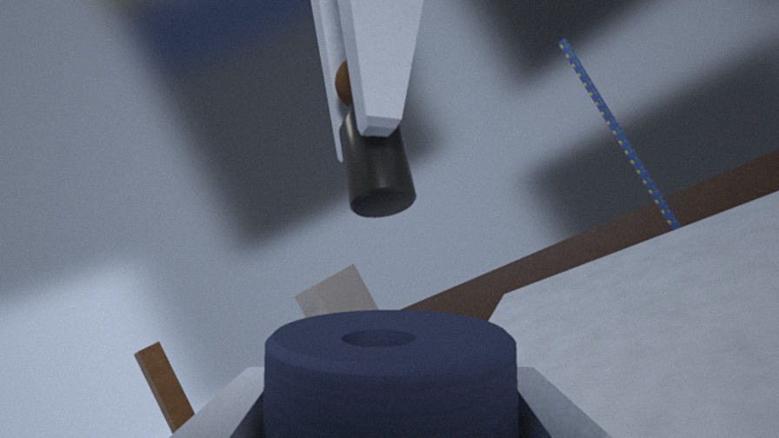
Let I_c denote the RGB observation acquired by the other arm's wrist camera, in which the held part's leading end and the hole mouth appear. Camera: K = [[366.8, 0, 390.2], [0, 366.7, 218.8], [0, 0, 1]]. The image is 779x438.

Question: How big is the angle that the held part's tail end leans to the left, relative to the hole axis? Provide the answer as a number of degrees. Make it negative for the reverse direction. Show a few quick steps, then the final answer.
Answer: Leading end at [383, 205]
10 mm back along its center line: [375, 158]
If it were straight, that would be at [384, 150]
The difference has a component of 9.0 px to the left
At about 5.36 px/mm, that's 9.0 / 5.36 = 1.7 mm
Its tail end leans asin(1.7 / 10) = 10° that way, so its leading end points to the right
So: 10

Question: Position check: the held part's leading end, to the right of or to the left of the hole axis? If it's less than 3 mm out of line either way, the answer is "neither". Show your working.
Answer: Leading end at [383, 205], hole at [378, 337]
Gap along the axis ≈ 22.9 mm
Pushed straight in, it lands at [383, 334]
Its miss has a component of 4.8 px to the right
Scale that way ≈ 5.79 px/mm
Offset = 4.8 / 5.79 = 0.8 mm
So: neither

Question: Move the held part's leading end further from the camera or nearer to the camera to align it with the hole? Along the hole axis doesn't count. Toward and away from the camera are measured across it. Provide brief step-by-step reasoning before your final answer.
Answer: Leading end at [383, 205], hole at [378, 337]
Gap along the axis ≈ 22.9 mm
Pushed straight in, it lands at [383, 334]
Its miss has a component of 2.8 px further from the camera
Scale that way ≈ 1.37 px/mm
Offset = 2.8 / 1.37 = 2.0 mm
So: nearer

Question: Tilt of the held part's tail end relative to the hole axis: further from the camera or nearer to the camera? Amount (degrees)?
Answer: 17 degrees further
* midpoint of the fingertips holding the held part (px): [364, 148]
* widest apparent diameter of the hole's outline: 74 px
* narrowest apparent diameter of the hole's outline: 18 px
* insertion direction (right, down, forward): [0.00, 1.00, -0.08]
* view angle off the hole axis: 77 degrees
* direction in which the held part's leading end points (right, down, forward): [0.17, 0.91, -0.37]
